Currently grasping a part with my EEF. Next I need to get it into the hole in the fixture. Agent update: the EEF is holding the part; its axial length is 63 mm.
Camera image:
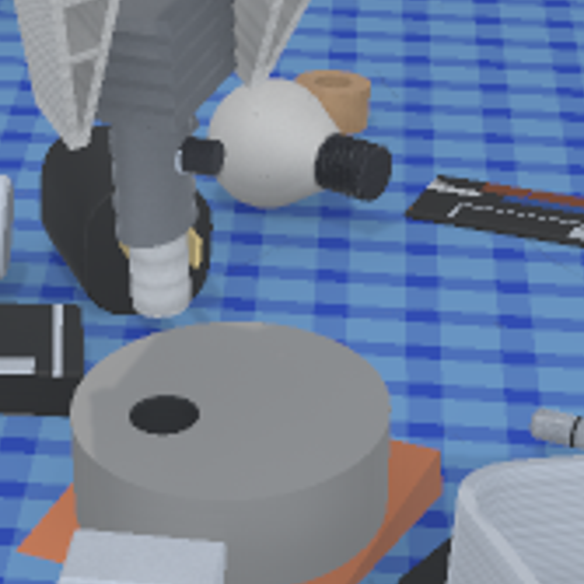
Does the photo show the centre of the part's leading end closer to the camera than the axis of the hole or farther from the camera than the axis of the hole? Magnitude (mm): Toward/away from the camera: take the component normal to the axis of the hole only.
Farther, 6.7 mm
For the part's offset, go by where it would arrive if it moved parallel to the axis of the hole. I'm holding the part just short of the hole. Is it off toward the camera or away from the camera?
It's off away from the camera.
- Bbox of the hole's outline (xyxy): [131, 396, 196, 433]
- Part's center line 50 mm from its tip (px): x=146, y=52
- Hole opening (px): x=164, y=414
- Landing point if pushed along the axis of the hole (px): x=164, y=395
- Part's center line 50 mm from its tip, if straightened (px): x=155, y=55
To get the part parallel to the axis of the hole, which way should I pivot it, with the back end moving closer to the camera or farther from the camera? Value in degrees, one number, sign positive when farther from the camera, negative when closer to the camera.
-1.5
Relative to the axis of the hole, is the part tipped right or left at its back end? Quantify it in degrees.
Left, 1.8°
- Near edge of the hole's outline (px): x=164, y=433
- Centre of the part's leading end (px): x=161, y=303
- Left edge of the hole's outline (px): x=131, y=415
